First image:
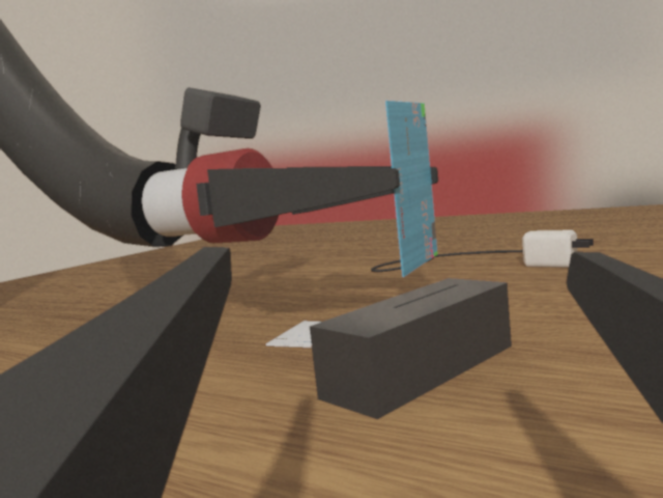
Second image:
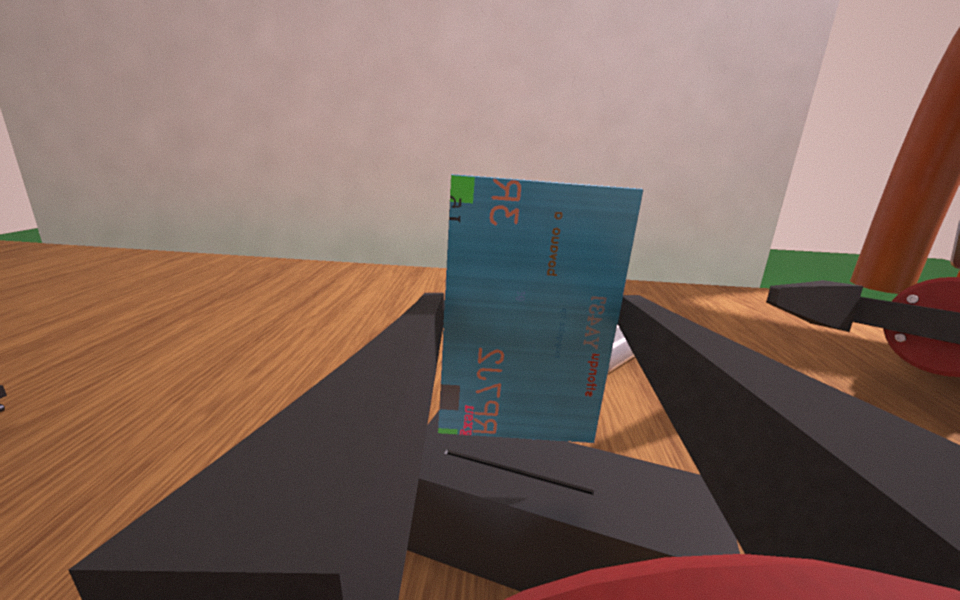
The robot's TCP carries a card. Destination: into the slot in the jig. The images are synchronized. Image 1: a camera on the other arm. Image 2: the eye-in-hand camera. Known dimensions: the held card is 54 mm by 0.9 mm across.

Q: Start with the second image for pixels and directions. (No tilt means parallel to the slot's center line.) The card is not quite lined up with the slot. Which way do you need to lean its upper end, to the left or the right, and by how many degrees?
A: To the left, 1.8°
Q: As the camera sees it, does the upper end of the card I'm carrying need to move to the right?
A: No
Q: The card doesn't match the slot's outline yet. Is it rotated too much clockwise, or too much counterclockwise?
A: It's rotated too much counterclockwise.
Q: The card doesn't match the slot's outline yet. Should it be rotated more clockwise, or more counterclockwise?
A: It should be rotated more clockwise.
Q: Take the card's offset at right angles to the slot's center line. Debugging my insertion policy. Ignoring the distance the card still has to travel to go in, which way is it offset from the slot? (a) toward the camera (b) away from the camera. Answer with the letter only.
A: a
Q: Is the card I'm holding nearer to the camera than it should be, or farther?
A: It's nearer than it should be.
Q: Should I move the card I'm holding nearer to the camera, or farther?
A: I should move it farther.
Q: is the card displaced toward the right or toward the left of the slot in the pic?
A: toward the left
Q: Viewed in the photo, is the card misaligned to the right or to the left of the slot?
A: Left
